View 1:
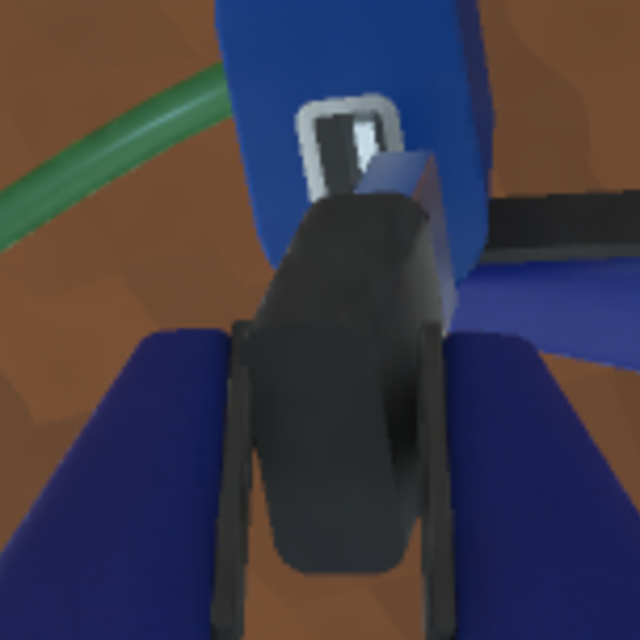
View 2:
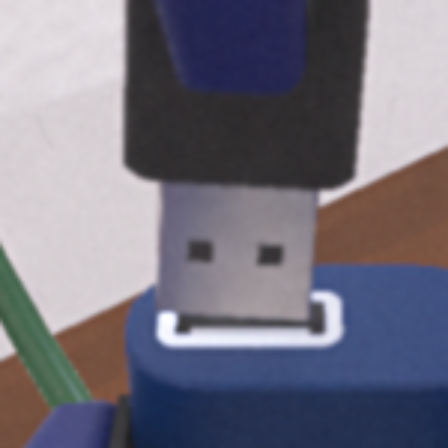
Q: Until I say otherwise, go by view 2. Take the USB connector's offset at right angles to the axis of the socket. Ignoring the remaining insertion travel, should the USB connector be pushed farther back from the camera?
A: Yes.
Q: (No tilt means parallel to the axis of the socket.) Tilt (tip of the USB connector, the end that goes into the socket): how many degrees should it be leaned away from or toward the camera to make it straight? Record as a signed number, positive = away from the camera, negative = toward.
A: 6°
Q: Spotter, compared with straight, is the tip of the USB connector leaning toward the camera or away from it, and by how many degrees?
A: Toward the camera, 6°
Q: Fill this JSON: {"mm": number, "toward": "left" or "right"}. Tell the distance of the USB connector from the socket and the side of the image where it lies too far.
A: {"mm": 1.3, "toward": "left"}
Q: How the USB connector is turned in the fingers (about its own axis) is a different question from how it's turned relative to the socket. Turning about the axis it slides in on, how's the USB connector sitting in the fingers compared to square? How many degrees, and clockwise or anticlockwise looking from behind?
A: 9 degrees anticlockwise
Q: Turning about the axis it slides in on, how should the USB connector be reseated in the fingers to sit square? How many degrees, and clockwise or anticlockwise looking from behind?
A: 9 degrees clockwise
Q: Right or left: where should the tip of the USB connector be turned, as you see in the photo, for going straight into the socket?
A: right
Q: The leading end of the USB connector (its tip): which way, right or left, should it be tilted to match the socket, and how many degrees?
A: Right, 4°
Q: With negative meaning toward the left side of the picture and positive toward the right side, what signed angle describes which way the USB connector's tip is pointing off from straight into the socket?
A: -4°
